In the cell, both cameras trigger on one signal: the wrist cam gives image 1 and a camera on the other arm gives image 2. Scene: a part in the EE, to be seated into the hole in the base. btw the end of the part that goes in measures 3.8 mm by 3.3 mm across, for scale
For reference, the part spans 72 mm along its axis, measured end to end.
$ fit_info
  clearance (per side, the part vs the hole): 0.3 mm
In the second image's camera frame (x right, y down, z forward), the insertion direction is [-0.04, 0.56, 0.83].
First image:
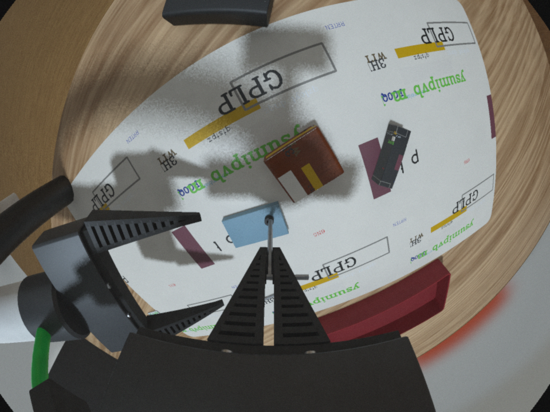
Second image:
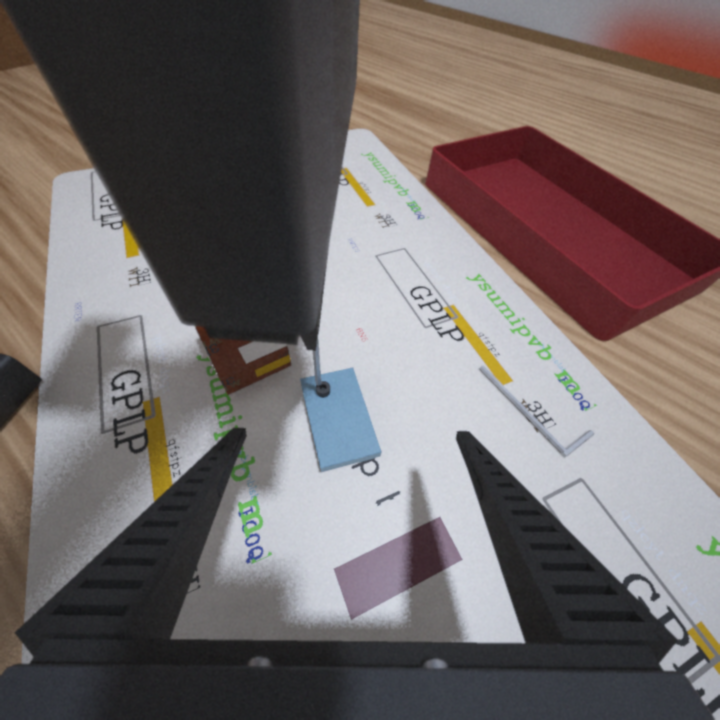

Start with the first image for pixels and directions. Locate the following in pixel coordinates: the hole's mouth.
[269, 222]
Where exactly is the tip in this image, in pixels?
[270, 220]
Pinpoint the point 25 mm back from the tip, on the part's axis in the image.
[270, 236]
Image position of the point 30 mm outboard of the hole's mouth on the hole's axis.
[268, 241]
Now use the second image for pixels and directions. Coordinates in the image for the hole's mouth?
[323, 387]
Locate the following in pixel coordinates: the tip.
[318, 382]
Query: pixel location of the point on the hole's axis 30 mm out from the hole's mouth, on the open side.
[321, 358]
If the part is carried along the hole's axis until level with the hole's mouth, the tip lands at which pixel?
[318, 384]
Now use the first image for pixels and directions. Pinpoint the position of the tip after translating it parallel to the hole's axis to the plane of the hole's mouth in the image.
[270, 219]
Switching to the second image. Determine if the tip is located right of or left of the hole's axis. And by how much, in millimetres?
2.5 mm left
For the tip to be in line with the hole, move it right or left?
right
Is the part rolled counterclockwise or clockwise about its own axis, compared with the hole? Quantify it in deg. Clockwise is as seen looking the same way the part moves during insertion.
Can't tell exactly from this view: somewhere between 40° clockwise and 2° counterclockwise. I'd look again from closer, or from another side.
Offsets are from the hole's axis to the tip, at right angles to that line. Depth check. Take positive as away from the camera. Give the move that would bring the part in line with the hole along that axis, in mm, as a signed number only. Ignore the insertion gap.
-1.7
